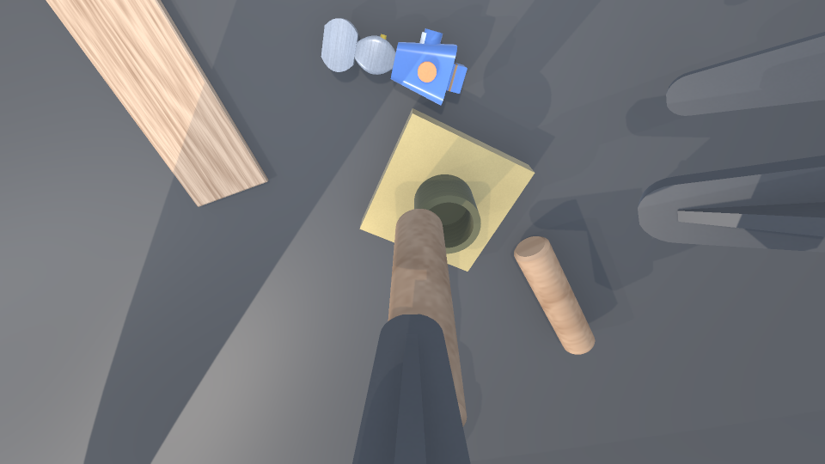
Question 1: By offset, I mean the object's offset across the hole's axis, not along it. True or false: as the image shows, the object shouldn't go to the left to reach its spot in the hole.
True
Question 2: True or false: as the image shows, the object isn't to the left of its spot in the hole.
False
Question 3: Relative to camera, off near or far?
Near
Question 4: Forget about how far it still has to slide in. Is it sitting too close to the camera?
Yes
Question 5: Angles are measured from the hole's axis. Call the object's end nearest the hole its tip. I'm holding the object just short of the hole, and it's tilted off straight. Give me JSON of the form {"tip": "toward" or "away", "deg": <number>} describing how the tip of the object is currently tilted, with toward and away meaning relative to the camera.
{"tip": "toward", "deg": 2}
